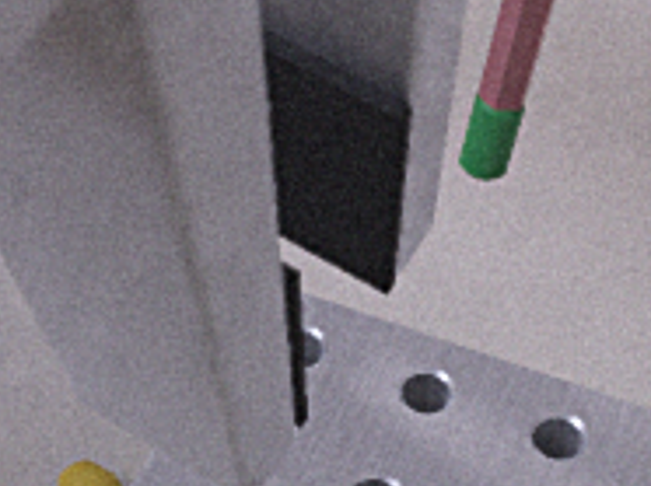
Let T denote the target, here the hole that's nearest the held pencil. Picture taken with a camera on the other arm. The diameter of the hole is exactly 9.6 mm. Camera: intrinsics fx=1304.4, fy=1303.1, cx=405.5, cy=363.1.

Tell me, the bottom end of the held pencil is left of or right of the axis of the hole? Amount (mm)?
4 mm right
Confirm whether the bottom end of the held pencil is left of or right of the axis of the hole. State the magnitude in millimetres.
4 mm right
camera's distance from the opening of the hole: 24.9 cm
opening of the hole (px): [426, 390]
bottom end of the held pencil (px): [481, 169]
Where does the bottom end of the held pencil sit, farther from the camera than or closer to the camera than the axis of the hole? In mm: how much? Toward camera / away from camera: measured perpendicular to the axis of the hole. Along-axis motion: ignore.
3 mm closer
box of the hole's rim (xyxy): [401, 370, 451, 411]
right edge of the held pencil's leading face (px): [499, 173]
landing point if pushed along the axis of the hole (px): [448, 404]
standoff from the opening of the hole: 61 mm
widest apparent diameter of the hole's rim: 50 px
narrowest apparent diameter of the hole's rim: 40 px
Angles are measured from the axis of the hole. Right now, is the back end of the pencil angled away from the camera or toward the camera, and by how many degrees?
Away from the camera, 8 degrees
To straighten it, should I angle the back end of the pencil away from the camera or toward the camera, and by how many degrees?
Toward the camera, 8 degrees
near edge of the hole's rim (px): [423, 410]
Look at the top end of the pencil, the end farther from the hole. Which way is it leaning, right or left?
Right
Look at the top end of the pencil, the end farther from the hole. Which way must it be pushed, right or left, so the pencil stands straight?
Left
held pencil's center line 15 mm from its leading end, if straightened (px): [492, 93]
